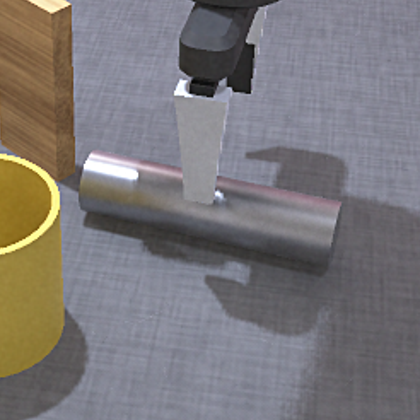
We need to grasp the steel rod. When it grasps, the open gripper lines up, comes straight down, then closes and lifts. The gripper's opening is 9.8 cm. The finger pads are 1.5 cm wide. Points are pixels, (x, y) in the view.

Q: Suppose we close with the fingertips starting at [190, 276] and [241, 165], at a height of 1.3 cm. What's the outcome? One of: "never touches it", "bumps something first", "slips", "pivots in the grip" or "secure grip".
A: secure grip
